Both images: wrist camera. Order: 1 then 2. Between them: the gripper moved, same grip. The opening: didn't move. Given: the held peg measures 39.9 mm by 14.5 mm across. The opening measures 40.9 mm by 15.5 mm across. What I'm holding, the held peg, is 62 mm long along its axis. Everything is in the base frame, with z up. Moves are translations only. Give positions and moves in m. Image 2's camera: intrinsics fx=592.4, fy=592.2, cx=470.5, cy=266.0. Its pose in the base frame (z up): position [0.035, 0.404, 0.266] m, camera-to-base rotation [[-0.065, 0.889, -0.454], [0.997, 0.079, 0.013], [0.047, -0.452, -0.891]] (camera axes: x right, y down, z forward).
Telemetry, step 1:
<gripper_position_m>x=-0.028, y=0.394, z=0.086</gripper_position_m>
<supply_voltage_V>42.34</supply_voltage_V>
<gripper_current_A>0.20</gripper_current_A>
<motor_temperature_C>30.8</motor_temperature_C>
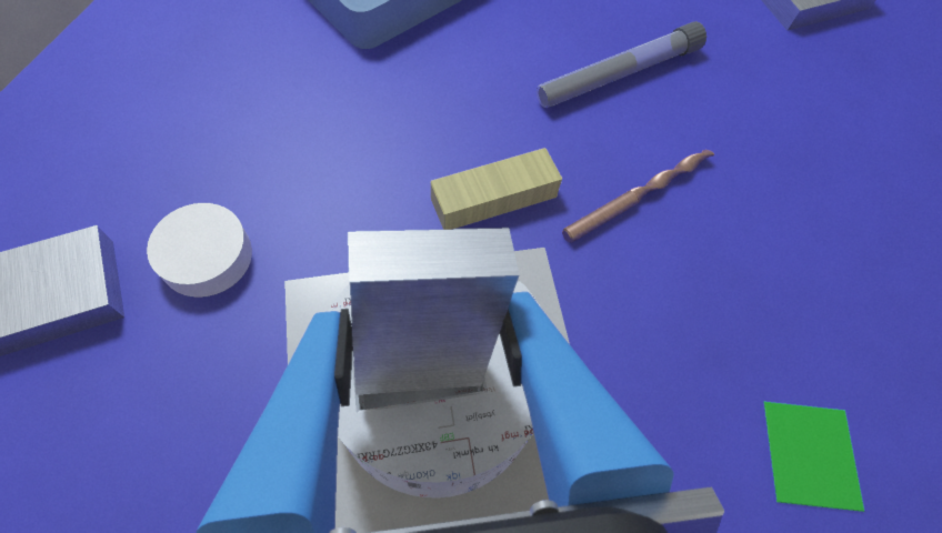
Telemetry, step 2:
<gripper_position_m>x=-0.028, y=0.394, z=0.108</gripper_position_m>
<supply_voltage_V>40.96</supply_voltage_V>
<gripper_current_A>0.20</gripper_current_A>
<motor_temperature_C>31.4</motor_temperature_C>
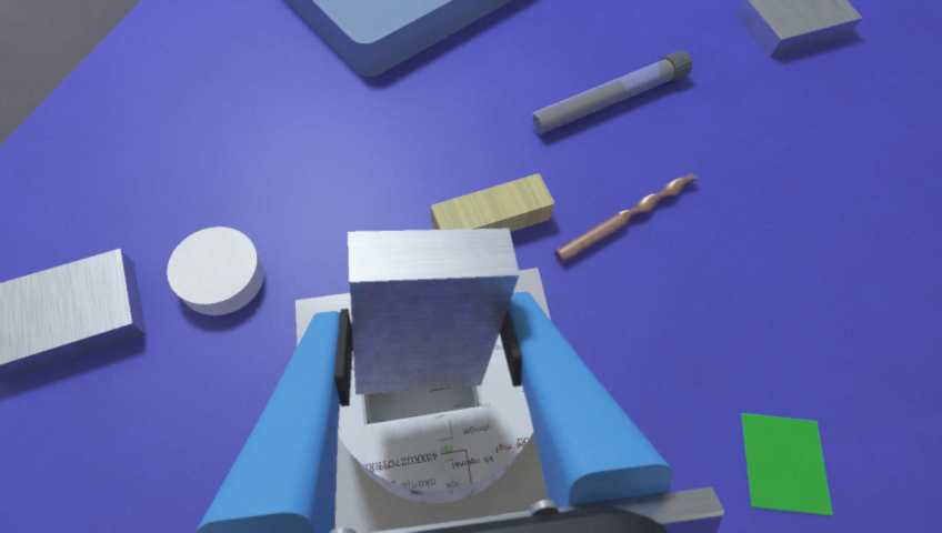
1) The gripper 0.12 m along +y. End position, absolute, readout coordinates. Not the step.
x=-0.028, y=0.514, z=0.108
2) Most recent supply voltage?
40.96 V
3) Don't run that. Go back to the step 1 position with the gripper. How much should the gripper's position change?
x=0.000, y=0.000, z=-0.022
